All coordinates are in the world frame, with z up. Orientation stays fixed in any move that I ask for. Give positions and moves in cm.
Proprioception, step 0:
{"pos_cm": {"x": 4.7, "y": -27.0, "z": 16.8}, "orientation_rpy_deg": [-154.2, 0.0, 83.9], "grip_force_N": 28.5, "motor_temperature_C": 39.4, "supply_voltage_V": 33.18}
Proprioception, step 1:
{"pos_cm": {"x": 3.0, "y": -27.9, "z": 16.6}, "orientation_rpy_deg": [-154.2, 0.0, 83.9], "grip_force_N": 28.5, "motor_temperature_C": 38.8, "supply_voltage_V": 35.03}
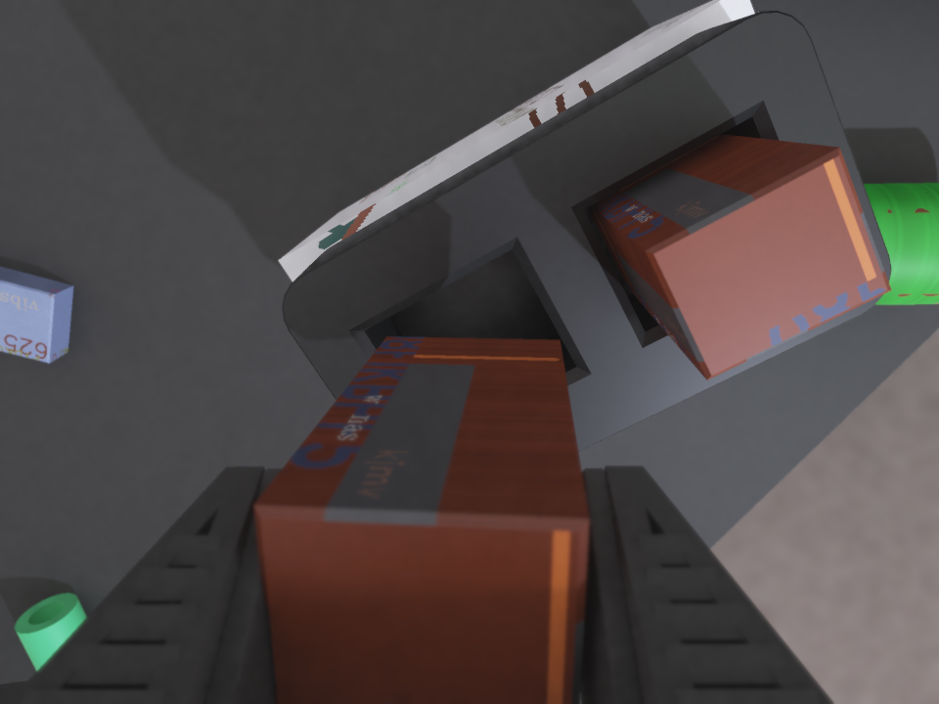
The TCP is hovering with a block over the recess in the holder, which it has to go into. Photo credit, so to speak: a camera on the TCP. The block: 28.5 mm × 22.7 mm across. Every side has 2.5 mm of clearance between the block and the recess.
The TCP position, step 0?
{"x": 4.7, "y": -27.0, "z": 16.8}

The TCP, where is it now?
{"x": 3.0, "y": -27.9, "z": 16.6}

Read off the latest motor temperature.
38.8 C
